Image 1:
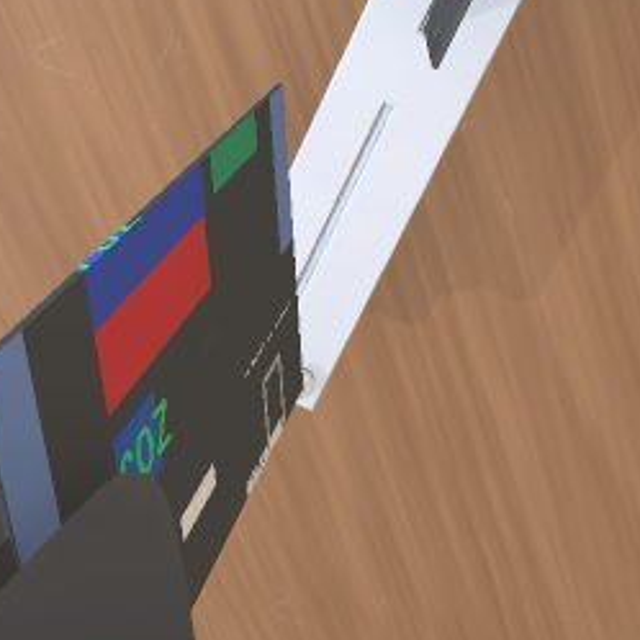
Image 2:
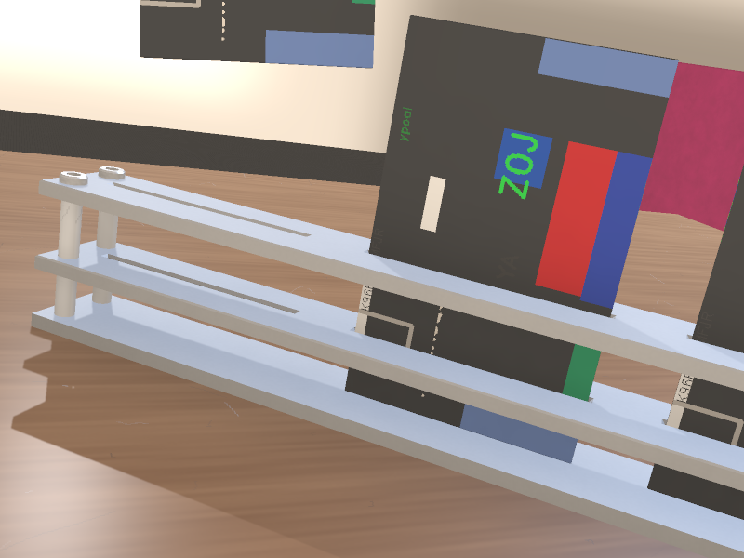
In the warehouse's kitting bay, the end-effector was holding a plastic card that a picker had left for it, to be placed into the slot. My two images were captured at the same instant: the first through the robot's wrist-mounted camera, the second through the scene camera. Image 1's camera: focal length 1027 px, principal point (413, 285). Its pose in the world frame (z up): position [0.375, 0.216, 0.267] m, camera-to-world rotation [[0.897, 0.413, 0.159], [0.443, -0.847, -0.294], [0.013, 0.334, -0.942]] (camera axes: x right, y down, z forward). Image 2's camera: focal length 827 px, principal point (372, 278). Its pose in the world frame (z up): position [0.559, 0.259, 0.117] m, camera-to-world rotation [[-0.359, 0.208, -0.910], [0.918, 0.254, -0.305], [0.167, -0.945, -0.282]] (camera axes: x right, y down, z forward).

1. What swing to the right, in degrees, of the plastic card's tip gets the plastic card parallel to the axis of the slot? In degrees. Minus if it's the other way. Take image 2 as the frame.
-6
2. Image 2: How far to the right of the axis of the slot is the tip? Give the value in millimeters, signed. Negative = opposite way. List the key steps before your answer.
Tip at (258, 62), slot at (205, 208)
Gap along the axis ≈ 35.6 mm
Pushed straight in, it lands at (239, 209)
Its miss has a component of 34.4 px to the right
Scale that way ≈ 4.18 px/mm
Offset = 34.4 / 4.18 = 8.2 mm
Final answer: 8.2
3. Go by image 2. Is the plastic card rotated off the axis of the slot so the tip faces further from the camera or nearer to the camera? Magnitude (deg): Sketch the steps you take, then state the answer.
If it were straight, the plastic card would be seen about 87° from end-on
It's seen about 98° from end-on
Its tail end leans 98 - 87 = 11° further from the camera, so its tip points nearer to the camera
Final answer: 11° nearer
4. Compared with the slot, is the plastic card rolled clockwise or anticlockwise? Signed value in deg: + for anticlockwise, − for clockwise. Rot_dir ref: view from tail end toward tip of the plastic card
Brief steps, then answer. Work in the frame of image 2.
Across its tip, its midline runs from (146, 57) to (367, 68)
Matched to the slot, that would run from (165, 64) to (360, 60)
So it's rolled about 26° anticlockwise
Final answer: 26
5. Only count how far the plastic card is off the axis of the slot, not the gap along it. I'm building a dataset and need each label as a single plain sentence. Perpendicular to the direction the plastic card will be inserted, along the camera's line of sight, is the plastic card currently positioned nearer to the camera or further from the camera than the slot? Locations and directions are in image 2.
It is positioned further from the camera.
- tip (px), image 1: (291, 245)
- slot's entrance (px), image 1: (329, 230)
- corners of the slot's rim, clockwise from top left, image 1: (383, 110), (390, 113), (278, 342), (272, 339)
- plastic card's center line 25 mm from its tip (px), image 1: (243, 316)
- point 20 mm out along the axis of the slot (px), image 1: (321, 262)
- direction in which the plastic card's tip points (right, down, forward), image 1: [0.17, -0.44, 0.88]
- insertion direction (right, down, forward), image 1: [-0.01, -0.33, 0.94]
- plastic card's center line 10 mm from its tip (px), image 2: (259, 18)
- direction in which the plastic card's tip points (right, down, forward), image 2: [-0.03, 0.99, 0.12]
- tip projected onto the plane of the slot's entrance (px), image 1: (309, 191)
